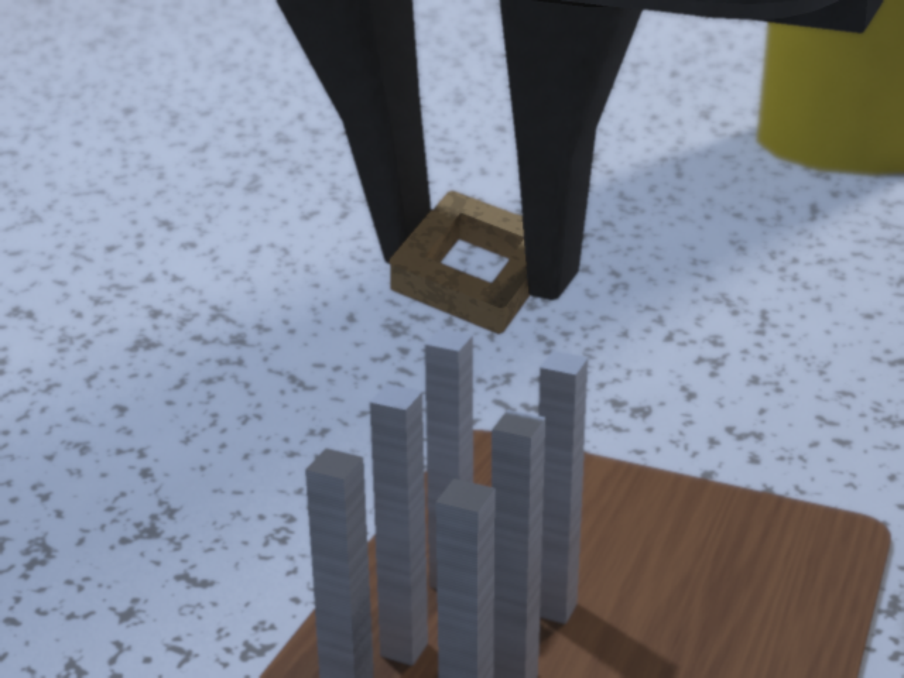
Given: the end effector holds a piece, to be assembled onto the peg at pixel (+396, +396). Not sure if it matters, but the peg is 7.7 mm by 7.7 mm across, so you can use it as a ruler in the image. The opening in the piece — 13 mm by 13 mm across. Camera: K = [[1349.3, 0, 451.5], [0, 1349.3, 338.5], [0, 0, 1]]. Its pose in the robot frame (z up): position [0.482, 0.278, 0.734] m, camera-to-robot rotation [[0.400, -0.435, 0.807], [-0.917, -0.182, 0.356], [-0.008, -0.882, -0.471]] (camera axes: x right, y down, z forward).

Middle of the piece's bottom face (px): [474, 274]
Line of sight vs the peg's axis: 59.5°
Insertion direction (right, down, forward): [0.01, 0.88, 0.47]
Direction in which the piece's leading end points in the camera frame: [-0.03, 0.68, 0.73]
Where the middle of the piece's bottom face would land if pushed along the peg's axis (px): [474, 416]
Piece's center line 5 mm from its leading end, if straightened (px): [474, 248]

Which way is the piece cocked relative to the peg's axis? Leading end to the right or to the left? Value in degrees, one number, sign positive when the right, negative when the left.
-1.6

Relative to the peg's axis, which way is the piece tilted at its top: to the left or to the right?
Right

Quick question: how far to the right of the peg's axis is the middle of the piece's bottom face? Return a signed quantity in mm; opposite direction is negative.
14.8

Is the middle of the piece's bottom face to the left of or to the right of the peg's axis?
Right

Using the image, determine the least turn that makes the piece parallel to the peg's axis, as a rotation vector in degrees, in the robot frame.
[-9, 17, 0]

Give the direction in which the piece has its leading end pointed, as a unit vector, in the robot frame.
[0.28, 0.16, -0.95]

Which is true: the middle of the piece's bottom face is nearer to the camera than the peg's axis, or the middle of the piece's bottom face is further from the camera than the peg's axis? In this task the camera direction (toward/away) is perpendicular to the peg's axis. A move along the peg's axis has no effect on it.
Nearer

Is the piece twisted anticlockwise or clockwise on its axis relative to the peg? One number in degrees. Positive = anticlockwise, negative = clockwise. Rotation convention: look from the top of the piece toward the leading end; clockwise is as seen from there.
-4.9

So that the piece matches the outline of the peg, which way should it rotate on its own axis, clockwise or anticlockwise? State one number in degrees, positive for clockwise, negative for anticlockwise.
-4.9

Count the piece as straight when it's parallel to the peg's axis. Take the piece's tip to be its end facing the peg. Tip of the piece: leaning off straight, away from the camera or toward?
Away

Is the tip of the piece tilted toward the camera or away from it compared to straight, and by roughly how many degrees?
Away from the camera, 18.9°
